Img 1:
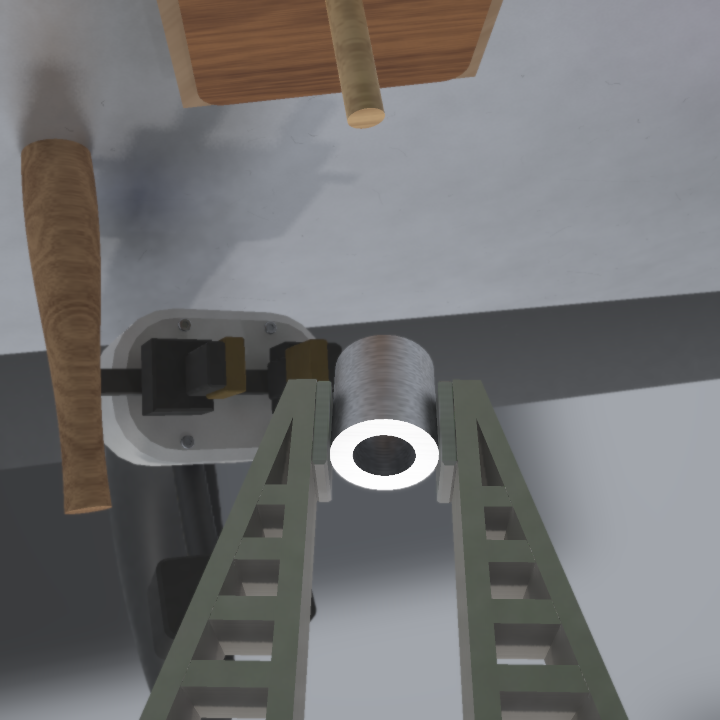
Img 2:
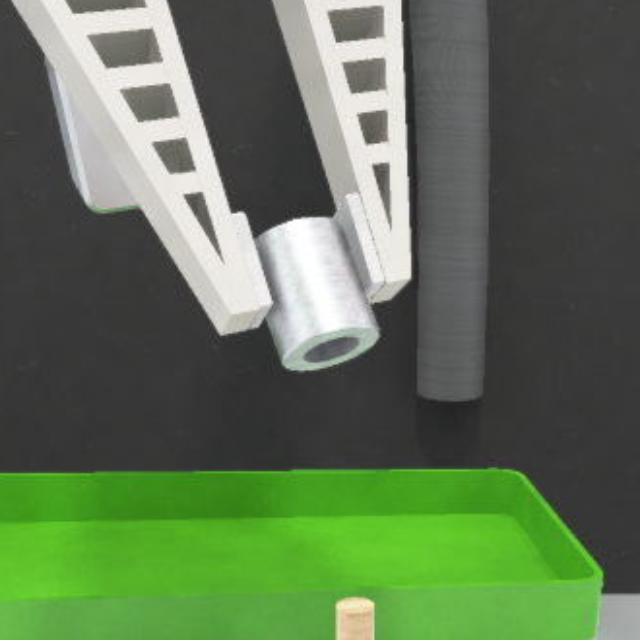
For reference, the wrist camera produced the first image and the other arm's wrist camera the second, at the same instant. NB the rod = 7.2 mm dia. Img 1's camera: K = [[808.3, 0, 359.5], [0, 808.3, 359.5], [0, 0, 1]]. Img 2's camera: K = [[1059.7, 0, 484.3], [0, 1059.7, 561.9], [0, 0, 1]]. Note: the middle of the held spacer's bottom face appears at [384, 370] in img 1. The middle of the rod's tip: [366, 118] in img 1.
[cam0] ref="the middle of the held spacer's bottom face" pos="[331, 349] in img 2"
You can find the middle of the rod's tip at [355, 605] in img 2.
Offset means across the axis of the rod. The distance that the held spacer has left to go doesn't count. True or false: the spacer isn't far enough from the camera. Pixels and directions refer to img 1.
False
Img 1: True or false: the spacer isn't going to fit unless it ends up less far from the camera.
True
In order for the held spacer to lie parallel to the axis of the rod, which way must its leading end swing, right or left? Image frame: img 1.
Left
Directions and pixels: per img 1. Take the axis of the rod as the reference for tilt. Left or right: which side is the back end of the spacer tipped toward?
Left
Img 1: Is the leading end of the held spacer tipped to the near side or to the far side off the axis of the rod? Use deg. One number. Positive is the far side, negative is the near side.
+34
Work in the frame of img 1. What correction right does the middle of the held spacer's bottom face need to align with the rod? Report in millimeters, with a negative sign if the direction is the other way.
+5
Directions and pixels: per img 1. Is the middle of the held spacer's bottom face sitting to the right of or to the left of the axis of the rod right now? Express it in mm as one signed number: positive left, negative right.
+5
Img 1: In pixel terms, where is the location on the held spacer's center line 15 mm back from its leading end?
[384, 434]
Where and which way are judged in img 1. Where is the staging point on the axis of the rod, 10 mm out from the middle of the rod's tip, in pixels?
[375, 166]
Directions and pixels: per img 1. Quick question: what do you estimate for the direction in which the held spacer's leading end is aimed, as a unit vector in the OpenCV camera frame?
[0.02, -0.69, 0.73]
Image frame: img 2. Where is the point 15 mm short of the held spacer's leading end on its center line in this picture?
[302, 268]
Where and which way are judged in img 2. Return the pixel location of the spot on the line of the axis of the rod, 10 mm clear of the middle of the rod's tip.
[355, 555]
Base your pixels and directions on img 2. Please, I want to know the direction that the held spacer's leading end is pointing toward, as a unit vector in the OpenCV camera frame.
[0.34, 0.94, -0.08]
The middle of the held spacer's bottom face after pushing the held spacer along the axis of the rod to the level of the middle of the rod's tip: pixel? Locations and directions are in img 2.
[331, 611]
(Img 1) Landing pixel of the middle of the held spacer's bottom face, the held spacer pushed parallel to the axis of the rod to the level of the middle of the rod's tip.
[340, 126]
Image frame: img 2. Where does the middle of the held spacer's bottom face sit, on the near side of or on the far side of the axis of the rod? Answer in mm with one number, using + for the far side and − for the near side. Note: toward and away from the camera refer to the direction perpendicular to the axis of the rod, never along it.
-3
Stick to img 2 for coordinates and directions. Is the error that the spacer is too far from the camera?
No
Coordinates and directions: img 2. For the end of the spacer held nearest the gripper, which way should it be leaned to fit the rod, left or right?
right
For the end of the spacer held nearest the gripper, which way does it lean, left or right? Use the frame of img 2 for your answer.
left
